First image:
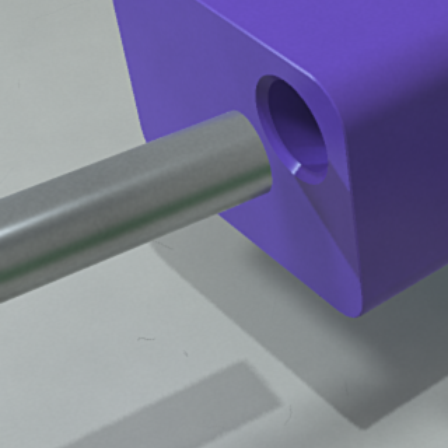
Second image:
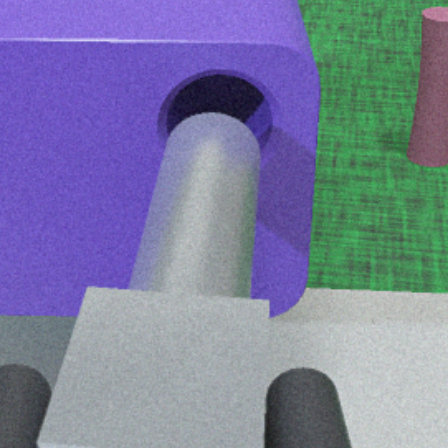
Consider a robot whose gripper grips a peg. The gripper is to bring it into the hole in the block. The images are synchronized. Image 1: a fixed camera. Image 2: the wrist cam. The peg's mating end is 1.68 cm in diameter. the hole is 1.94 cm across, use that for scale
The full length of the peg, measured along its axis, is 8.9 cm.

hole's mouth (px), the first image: (291, 130)
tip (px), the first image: (249, 152)
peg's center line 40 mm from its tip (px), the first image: (47, 232)
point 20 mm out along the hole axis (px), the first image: (202, 174)
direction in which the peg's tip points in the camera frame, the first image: [0.78, -0.40, 0.48]
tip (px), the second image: (212, 156)
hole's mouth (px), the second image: (219, 127)
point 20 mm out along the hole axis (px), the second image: (223, 179)
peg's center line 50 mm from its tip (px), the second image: (184, 321)
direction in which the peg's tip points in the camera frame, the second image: [0.12, -0.37, 0.92]
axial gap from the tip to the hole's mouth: 8.8 mm
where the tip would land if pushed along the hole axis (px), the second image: (211, 134)
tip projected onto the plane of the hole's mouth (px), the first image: (287, 133)
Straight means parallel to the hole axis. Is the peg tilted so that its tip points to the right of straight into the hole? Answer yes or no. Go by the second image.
yes
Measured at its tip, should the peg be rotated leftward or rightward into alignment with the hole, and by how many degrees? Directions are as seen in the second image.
Leftward, 6°
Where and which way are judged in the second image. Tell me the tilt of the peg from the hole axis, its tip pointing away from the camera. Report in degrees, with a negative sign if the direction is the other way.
1
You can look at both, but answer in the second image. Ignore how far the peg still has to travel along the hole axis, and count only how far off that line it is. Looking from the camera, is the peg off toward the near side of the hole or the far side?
Far side
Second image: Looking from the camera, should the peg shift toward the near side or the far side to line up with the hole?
Near side
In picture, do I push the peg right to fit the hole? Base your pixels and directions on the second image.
Yes
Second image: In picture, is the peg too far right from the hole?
No
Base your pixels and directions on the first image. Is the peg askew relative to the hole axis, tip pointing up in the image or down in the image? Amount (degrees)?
down, 4°
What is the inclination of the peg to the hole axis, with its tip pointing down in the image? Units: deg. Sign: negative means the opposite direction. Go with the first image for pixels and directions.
4
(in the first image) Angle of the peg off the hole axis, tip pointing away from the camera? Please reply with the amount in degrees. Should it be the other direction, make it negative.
-4
